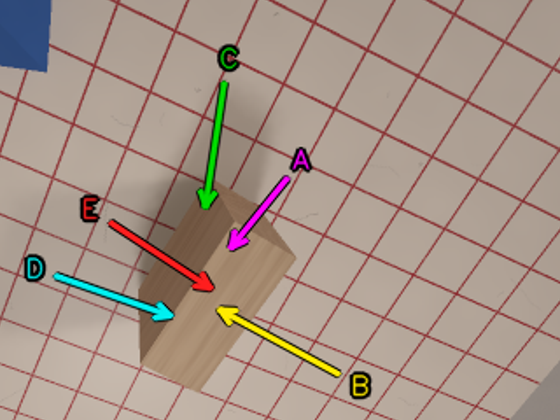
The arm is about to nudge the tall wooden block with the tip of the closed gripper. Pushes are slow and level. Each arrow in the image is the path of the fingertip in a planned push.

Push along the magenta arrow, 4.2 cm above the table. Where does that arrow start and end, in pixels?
From (286, 178) to (231, 247)

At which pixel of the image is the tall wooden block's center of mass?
(204, 276)

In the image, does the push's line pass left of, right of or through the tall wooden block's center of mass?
Through it

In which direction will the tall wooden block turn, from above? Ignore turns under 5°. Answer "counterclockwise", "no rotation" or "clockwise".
no rotation
